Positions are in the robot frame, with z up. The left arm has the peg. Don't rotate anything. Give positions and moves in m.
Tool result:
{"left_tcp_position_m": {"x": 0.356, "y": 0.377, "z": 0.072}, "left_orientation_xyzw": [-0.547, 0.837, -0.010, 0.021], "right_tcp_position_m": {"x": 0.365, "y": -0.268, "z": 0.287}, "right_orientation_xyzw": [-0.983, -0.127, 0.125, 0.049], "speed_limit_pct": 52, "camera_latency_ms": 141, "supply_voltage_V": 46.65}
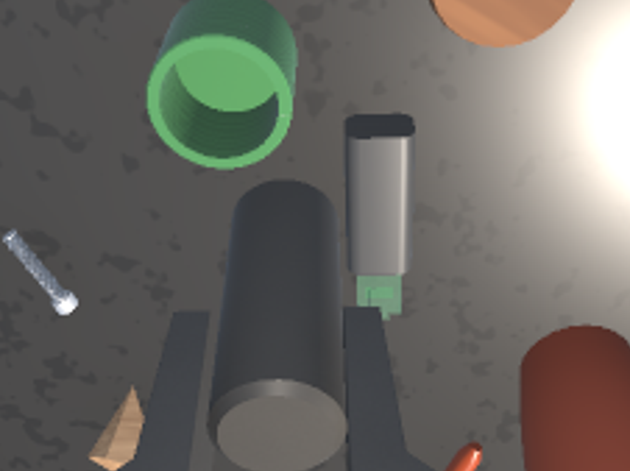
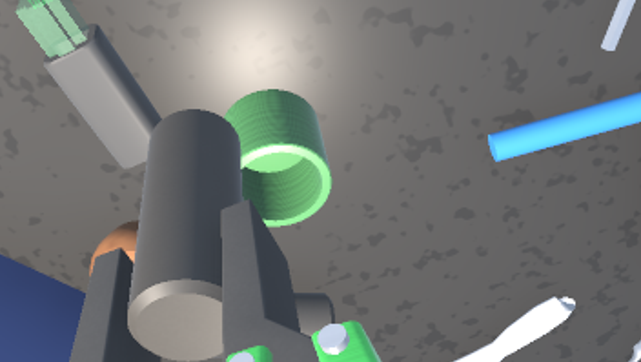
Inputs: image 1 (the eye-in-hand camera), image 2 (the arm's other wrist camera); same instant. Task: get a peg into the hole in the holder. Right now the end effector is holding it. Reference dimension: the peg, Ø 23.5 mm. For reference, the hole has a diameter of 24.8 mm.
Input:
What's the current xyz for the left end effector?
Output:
{"x": 0.356, "y": 0.377, "z": 0.072}

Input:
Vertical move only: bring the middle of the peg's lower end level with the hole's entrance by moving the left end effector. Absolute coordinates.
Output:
{"x": 0.356, "y": 0.377, "z": 0.069}
